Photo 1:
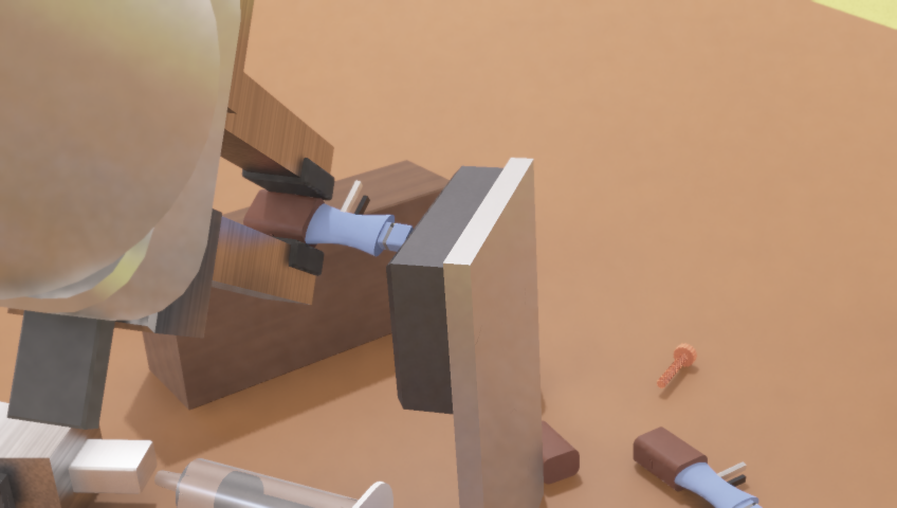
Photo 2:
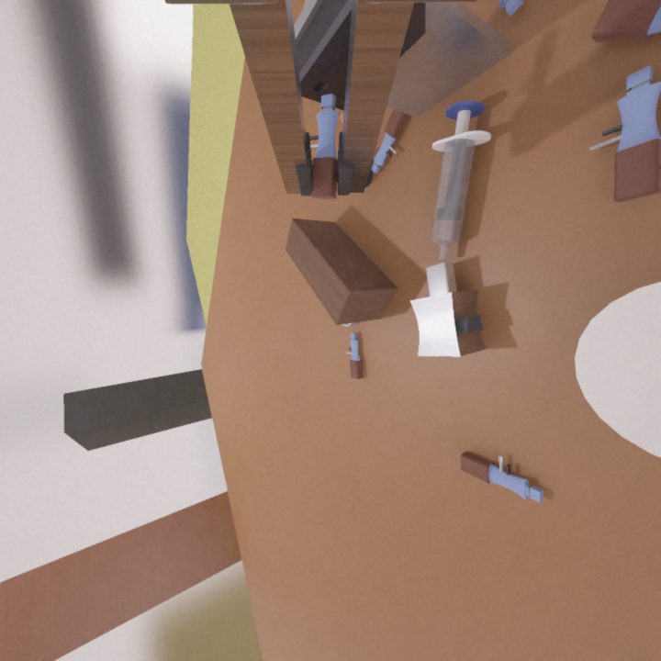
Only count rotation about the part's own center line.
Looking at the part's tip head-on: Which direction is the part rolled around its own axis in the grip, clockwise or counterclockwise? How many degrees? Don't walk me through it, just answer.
Clockwise, 27.3°

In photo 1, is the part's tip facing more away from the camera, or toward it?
Toward

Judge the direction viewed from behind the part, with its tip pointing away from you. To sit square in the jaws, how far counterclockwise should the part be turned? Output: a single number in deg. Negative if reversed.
-27.3
